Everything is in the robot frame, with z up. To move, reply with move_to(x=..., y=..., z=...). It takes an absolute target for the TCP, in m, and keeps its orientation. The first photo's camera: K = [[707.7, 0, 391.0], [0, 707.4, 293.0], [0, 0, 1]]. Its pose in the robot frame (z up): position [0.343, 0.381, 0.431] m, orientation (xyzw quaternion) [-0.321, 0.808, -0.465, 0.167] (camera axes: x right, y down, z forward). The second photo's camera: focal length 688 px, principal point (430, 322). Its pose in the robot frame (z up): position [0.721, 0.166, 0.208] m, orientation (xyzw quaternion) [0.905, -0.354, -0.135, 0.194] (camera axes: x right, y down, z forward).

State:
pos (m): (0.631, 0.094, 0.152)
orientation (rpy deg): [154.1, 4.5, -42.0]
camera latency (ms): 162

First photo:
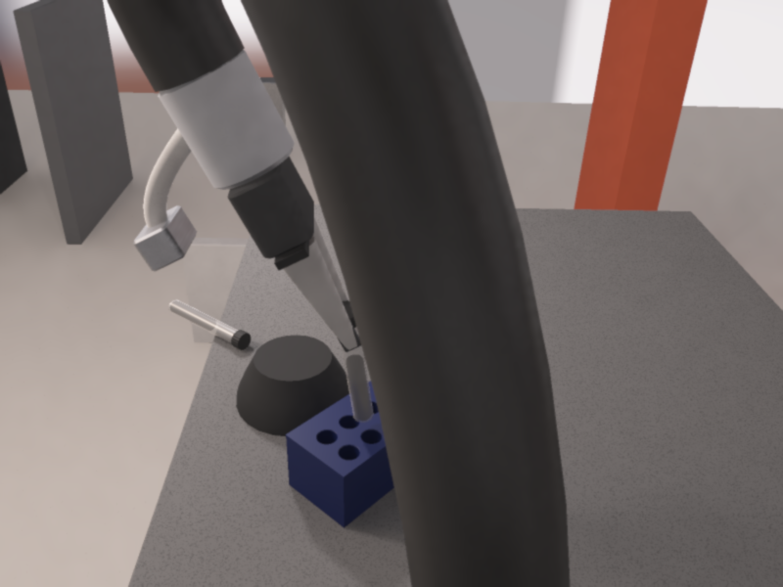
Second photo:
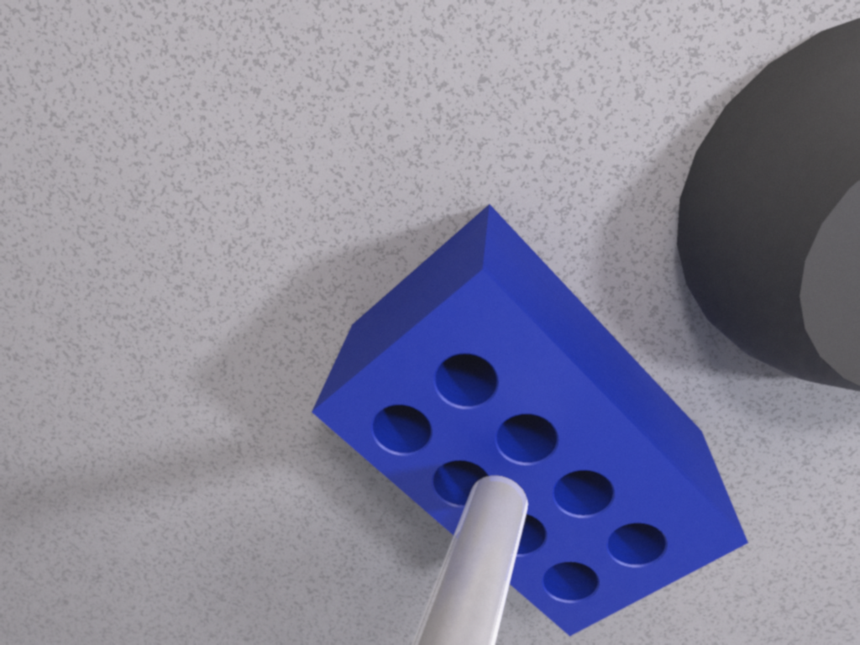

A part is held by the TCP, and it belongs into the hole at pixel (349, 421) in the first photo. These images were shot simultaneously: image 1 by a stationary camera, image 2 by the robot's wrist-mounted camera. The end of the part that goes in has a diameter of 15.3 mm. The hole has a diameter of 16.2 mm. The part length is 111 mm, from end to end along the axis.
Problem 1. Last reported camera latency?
162 ms
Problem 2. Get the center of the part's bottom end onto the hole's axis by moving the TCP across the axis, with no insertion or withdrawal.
move_to(x=0.643, y=0.097, z=0.152)
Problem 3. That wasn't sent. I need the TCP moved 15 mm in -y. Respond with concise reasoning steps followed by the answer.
Now at (0.631, 0.094, 0.152)
Move by (0.000, -0.015, 0.000)
x: 0.631 + 0.000 = 0.631
y: 0.094 - 0.015 = 0.079
z: 0.152 + 0.000 = 0.152
So: move_to(x=0.631, y=0.079, z=0.152)
